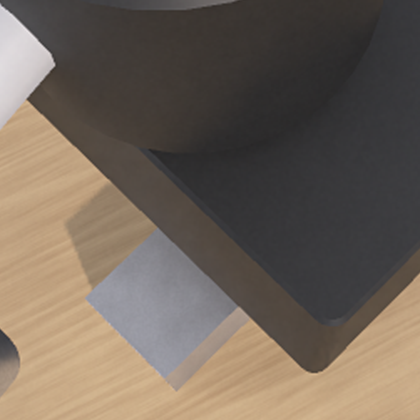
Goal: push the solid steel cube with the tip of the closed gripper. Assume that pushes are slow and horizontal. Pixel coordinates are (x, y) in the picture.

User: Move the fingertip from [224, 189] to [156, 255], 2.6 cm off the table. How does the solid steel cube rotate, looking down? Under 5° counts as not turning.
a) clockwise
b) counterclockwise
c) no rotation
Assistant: b
